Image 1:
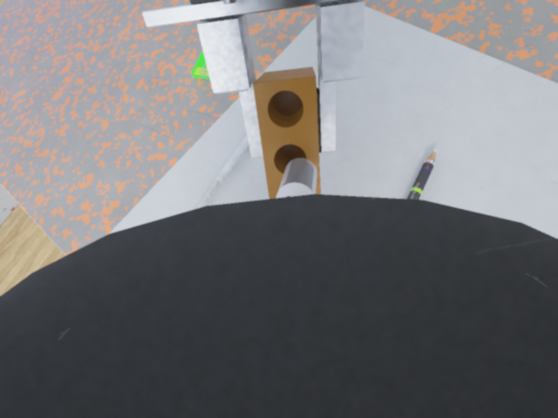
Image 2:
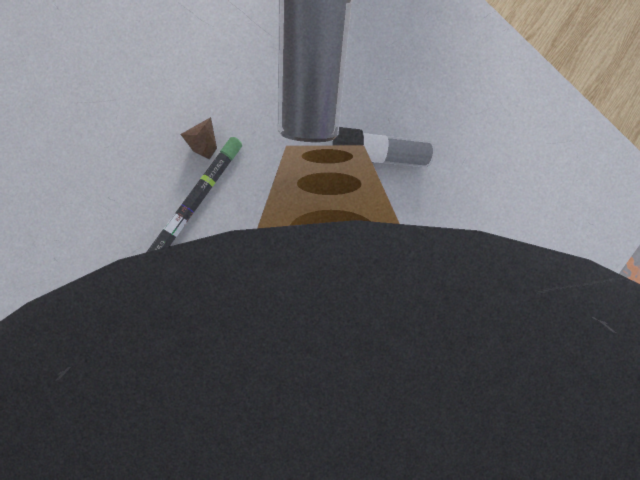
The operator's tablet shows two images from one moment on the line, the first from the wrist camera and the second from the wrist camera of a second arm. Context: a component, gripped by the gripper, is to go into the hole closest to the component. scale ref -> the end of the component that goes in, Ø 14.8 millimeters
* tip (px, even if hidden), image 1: [301, 172]
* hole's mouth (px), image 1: [290, 160]
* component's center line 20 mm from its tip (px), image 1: [297, 191]
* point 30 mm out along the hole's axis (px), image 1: [287, 186]
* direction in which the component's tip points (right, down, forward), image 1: [0.14, -0.51, 0.85]
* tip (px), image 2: [307, 135]
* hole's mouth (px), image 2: [329, 182]
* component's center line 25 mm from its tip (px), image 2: [314, 11]
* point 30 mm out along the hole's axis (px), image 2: [331, 46]
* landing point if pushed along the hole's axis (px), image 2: [308, 180]
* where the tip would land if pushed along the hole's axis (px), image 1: [301, 163]
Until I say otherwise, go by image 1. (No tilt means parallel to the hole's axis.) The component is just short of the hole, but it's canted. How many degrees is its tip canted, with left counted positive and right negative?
-4°
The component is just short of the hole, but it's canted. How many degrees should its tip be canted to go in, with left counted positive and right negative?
+4°
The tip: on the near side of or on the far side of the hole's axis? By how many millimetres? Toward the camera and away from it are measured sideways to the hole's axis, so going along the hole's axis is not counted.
far side, 1.2 mm
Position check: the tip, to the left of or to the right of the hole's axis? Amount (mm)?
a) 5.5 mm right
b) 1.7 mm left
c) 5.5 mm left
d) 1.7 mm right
a
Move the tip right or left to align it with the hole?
left
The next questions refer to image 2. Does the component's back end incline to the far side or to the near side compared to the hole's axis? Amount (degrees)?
0°
